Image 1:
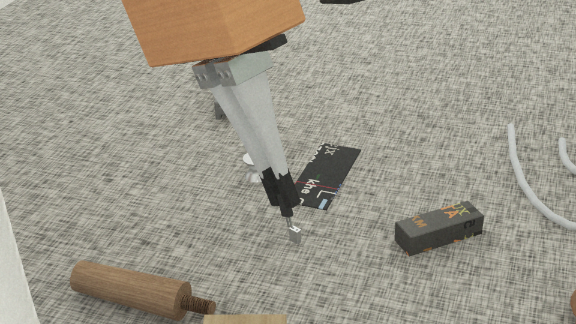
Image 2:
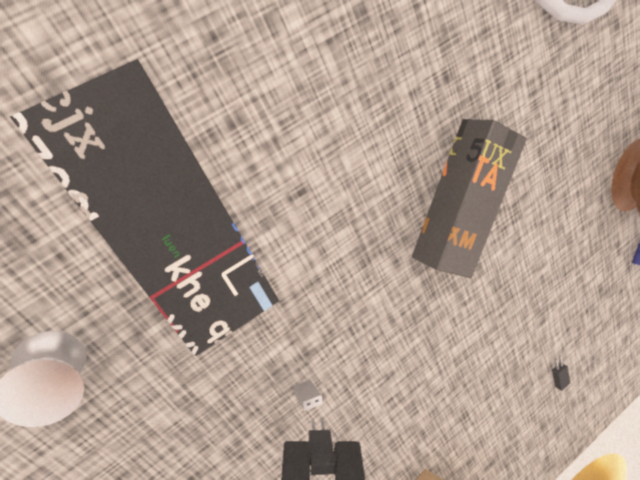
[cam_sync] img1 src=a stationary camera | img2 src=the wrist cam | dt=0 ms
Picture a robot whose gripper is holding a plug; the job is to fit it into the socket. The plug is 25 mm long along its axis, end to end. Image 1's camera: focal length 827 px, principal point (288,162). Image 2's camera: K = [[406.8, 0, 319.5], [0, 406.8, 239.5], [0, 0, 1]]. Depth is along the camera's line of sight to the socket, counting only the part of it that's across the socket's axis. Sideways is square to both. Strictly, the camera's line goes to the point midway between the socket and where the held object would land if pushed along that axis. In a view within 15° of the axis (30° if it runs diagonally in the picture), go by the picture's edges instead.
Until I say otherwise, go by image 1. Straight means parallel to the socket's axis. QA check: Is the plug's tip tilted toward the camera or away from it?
The tip is tilted 18° toward the camera.
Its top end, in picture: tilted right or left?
left
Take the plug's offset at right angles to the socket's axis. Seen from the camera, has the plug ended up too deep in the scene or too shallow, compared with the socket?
Too shallow
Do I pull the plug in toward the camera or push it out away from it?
Push it out away from the camera, 3 mm.
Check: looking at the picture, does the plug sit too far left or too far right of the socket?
Too far left
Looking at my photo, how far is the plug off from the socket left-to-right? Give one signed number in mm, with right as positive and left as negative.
-3 mm
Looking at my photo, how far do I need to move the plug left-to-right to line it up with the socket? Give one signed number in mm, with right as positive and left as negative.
+3 mm
